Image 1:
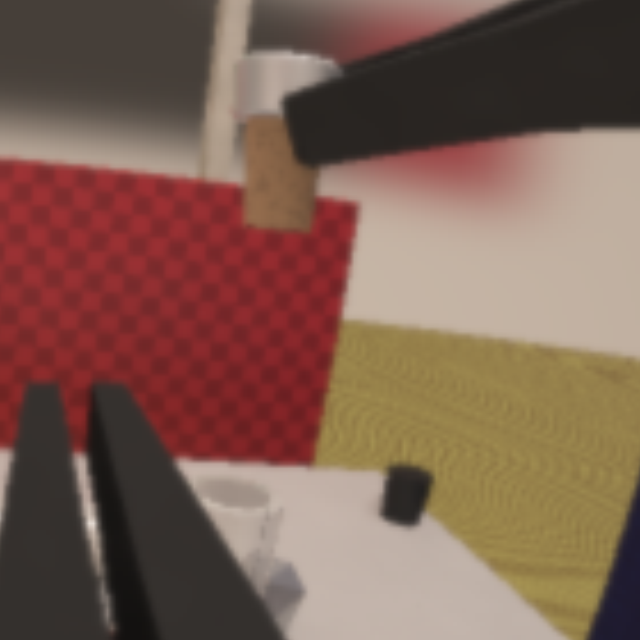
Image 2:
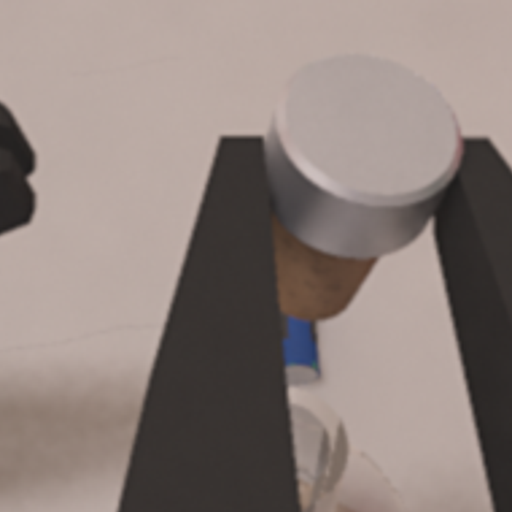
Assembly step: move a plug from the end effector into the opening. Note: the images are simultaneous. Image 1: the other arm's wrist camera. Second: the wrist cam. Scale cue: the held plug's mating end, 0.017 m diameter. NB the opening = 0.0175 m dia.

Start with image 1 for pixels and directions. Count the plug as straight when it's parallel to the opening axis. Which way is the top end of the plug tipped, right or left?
It's tipped left.
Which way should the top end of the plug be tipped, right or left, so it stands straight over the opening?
It should be tipped right.
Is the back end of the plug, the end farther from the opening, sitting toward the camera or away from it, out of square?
Away from it
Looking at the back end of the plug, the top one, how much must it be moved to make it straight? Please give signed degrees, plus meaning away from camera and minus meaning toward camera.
-8°
